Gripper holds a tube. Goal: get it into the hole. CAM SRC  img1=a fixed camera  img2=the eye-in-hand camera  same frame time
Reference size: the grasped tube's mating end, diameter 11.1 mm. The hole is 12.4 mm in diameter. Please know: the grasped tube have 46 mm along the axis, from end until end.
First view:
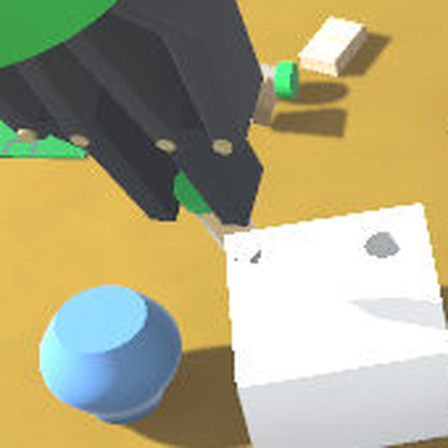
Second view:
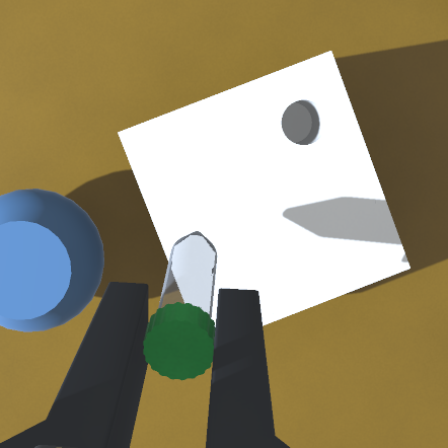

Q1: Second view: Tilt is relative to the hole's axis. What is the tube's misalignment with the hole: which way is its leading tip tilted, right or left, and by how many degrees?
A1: Right, 6 degrees
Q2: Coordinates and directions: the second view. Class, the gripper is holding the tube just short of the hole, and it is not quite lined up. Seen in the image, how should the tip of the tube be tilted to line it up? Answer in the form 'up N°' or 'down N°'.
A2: down 19°
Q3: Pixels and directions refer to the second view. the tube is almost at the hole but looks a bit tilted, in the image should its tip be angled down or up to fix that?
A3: its tip should be angled down.
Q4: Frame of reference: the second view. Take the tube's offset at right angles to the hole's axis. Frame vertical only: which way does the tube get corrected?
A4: Toward the top
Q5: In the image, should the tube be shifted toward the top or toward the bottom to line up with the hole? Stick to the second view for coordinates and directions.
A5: Toward the top
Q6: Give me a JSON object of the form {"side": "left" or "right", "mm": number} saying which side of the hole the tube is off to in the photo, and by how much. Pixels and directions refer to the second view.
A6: {"side": "left", "mm": 29.9}
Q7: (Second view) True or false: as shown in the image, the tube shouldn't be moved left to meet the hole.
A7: True
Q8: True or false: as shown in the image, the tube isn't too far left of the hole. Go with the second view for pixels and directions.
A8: False
